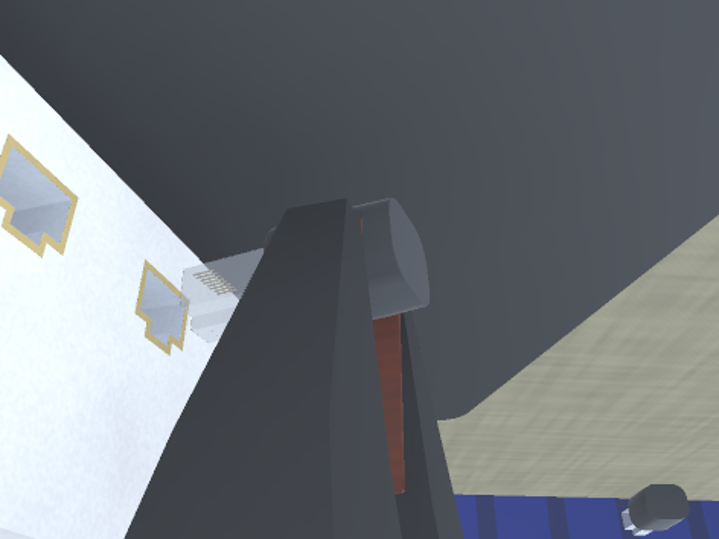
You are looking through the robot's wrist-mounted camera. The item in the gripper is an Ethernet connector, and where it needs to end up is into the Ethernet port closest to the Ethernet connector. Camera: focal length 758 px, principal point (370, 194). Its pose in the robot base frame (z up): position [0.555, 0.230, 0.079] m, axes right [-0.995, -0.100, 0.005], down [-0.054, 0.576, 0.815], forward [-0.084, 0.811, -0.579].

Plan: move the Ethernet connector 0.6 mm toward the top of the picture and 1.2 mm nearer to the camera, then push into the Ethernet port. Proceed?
Not yet. Tilt the Ethernet connector's back end 5 deg toward the bottom of the picture and 2 deg further from the camera, pivoting on its leading end. Then make that move, and guide it straight in.

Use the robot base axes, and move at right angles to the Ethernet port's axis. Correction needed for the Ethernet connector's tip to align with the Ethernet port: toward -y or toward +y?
-y

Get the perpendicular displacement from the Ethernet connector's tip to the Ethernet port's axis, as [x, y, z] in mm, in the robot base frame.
[0.5, -1.2, 0.1]

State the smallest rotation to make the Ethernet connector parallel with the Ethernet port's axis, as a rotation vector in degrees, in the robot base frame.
[-1, 3, -4]

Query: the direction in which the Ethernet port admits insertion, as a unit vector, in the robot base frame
[0.92, 0.39, 0.00]

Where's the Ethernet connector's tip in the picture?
(201, 304)

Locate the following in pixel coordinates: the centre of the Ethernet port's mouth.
(164, 306)

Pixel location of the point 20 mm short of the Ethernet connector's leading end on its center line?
(319, 275)

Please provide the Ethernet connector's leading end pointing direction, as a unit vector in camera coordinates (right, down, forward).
[-0.93, 0.26, 0.27]

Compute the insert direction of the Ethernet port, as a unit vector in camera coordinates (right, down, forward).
[-0.96, 0.18, 0.24]

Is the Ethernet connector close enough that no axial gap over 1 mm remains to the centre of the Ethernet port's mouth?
no

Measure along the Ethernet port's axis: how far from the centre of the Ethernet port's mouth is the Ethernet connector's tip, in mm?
5.7 mm

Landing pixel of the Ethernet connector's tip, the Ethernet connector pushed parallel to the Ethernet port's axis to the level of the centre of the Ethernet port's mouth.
(168, 309)

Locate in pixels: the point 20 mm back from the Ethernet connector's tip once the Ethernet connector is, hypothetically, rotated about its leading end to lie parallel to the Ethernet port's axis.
(322, 285)
